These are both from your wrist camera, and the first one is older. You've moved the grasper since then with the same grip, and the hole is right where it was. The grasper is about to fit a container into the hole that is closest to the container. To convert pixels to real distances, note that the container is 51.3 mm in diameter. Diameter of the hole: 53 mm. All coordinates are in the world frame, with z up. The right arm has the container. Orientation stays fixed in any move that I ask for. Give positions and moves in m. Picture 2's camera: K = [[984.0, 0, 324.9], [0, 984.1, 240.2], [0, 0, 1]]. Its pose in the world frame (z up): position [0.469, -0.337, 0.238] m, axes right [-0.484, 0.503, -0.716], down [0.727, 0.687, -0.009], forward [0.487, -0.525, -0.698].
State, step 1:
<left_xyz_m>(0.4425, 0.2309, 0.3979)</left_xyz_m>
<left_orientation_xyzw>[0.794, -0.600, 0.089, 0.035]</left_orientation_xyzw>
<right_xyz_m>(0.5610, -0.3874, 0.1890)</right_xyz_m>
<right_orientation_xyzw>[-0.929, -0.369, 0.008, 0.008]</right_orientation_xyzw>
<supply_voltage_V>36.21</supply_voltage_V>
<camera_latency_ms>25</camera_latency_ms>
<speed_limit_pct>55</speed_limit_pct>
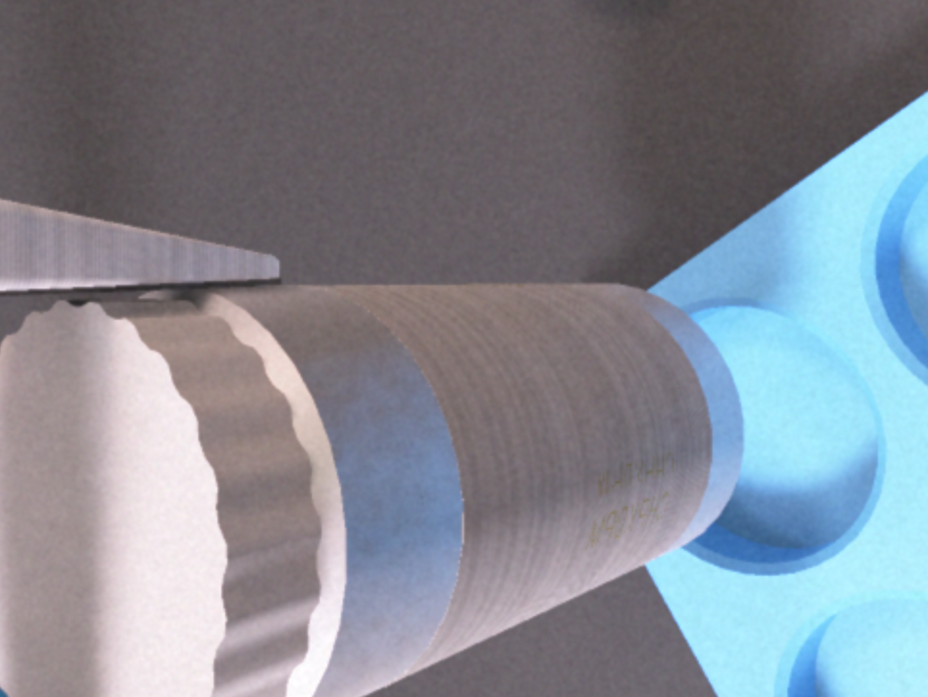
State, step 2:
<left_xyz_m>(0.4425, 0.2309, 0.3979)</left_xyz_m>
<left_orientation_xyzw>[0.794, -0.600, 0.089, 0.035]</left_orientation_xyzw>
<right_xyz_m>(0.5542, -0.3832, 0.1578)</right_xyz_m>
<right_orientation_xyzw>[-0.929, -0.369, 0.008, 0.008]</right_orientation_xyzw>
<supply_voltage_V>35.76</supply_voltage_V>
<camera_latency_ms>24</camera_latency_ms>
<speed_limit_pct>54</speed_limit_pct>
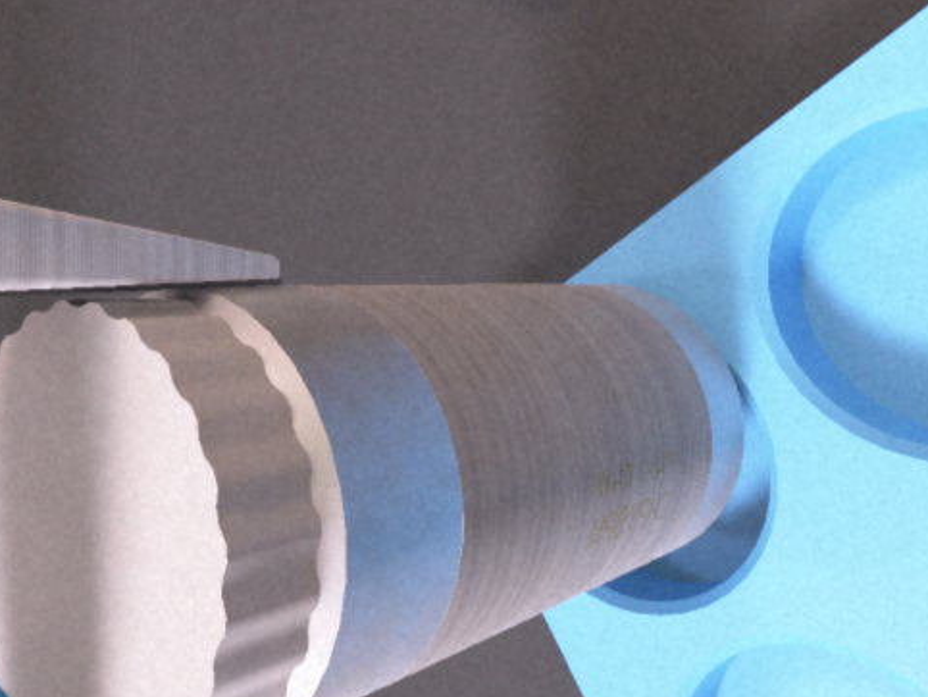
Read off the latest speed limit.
54%
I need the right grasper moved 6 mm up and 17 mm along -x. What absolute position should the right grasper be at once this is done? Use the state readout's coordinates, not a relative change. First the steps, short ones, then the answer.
Now at (0.5542, -0.3832, 0.1578)
Move by (-0.0170, 0.0000, 0.0060)
x: 0.5542 - 0.0170 = 0.5372
y: -0.3832 + 0.0000 = -0.3832
z: 0.1578 + 0.0060 = 0.1638
Answer: (0.5372, -0.3832, 0.1638)
